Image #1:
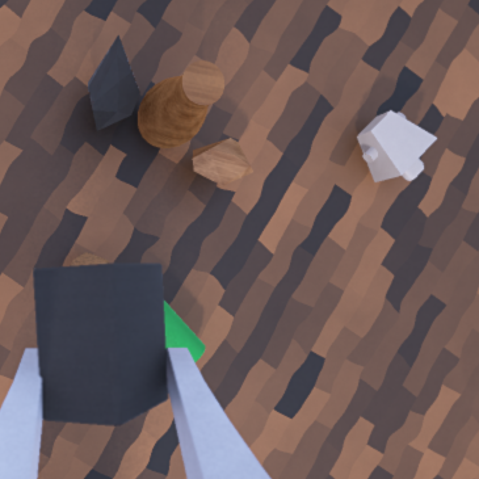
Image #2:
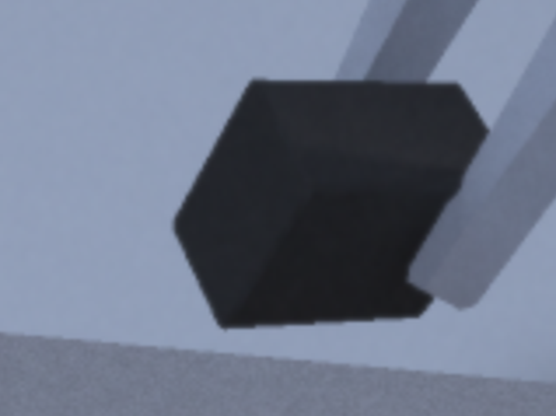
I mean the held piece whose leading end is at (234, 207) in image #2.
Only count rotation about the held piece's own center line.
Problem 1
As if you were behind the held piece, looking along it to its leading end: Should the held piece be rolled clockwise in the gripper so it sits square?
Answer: Yes
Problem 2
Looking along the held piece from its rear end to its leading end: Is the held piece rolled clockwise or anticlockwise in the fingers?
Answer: Anticlockwise
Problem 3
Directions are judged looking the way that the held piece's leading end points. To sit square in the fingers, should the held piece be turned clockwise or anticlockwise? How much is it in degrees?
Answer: Clockwise, 29.8 degrees
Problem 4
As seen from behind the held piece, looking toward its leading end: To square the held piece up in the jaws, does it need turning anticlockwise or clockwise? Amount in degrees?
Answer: Clockwise, 29.8 degrees
